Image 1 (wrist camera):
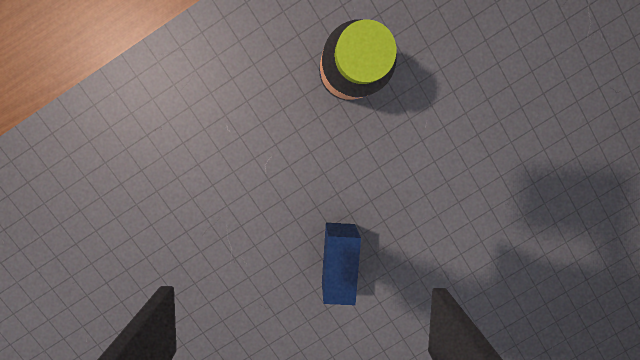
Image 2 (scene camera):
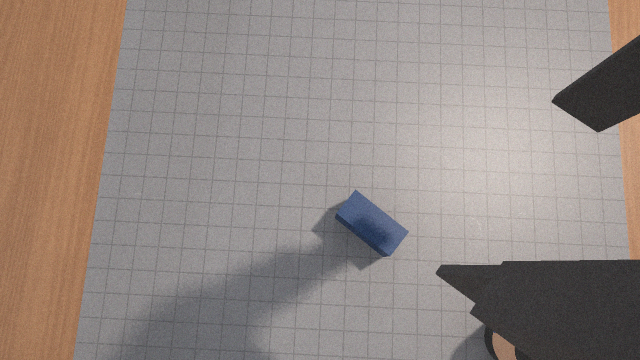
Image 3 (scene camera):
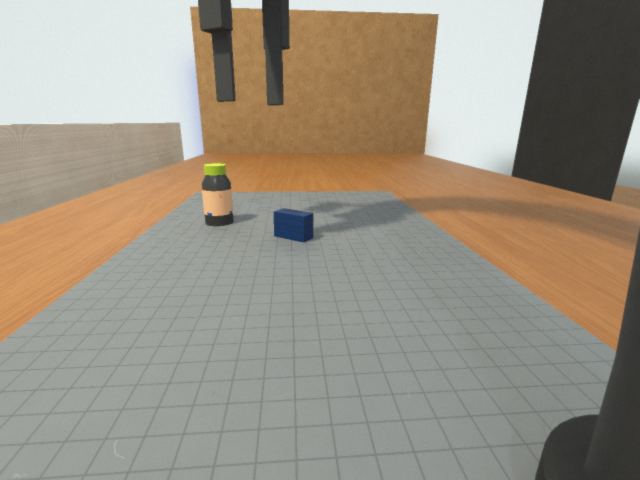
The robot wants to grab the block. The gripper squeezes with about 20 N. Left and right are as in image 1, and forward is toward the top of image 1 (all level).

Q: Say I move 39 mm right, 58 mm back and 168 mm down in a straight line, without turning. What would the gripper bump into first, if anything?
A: The table
